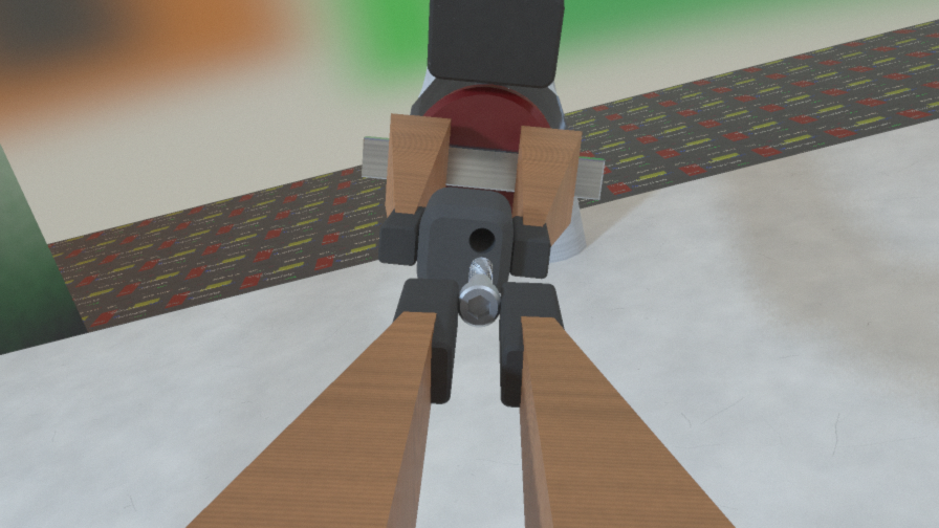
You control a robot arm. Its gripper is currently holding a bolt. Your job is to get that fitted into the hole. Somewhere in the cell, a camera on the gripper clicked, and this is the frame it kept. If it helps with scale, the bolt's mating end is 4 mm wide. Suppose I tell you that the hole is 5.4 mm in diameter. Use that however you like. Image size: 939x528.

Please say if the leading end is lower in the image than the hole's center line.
no
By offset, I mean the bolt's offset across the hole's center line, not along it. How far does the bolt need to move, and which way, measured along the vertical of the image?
1.1 mm toward the bottom
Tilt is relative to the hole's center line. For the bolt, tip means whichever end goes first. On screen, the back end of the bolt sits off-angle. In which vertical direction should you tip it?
Down
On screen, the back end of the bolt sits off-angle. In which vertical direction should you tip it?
Down
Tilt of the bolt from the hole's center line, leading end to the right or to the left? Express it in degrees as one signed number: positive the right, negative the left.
0
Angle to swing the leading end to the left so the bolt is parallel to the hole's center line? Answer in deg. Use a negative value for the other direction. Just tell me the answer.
0
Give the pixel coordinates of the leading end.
[481, 267]
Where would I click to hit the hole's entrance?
[482, 240]
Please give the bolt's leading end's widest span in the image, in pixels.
23 px
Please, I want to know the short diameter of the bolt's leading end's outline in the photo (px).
22 px
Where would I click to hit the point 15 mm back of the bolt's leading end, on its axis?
[480, 288]
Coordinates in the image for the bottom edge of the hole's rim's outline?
[482, 253]
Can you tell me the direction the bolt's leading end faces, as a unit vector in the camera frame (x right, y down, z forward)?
[0.03, -0.21, 0.98]
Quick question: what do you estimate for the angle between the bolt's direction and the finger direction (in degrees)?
7°
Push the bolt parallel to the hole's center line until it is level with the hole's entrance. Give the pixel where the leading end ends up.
[482, 235]
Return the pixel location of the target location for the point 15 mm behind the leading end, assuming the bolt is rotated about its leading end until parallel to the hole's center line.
[480, 294]
